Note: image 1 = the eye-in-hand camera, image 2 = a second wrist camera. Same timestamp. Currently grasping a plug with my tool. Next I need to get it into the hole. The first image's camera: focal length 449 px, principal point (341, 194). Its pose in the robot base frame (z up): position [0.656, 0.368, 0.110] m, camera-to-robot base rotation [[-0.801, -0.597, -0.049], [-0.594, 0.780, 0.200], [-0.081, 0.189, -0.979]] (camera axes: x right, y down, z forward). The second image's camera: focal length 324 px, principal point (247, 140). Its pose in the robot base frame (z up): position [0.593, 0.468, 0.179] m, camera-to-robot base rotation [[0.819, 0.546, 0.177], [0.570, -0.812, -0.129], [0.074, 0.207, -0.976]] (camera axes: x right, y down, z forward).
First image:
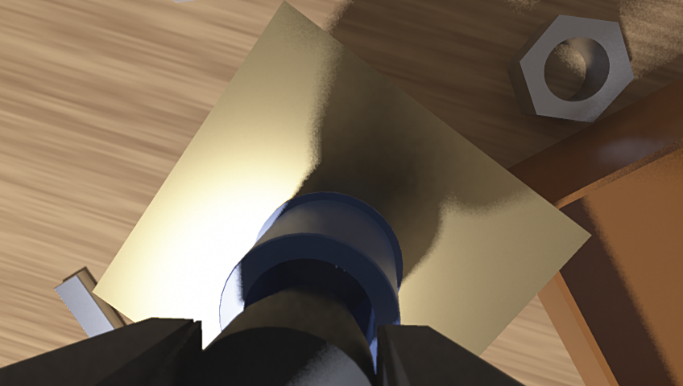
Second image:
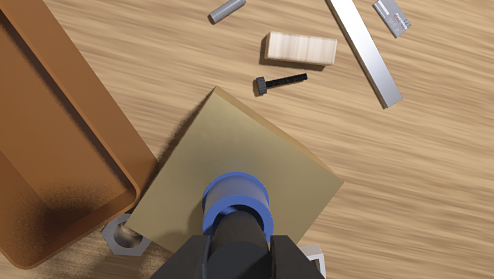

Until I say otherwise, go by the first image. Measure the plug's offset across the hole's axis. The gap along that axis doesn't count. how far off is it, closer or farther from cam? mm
farther, 1 mm
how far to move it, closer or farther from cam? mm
closer, 1 mm
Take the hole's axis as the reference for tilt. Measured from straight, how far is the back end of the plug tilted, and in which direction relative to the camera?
6°, toward the camera
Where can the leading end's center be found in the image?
(305, 335)
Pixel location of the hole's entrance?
(307, 322)
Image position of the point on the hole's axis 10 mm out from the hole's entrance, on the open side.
(298, 349)
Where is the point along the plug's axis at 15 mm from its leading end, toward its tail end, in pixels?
(293, 374)
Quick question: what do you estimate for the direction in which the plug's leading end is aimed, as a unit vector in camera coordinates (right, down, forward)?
[0.05, -0.09, 0.99]
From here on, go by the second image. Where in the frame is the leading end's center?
(238, 228)
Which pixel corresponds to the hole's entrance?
(238, 228)
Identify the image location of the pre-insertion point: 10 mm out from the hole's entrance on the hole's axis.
(239, 238)
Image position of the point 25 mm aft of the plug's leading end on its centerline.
(239, 261)
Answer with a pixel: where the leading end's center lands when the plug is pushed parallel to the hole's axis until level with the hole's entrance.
(238, 226)
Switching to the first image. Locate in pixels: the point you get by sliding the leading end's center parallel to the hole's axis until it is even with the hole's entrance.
(307, 328)
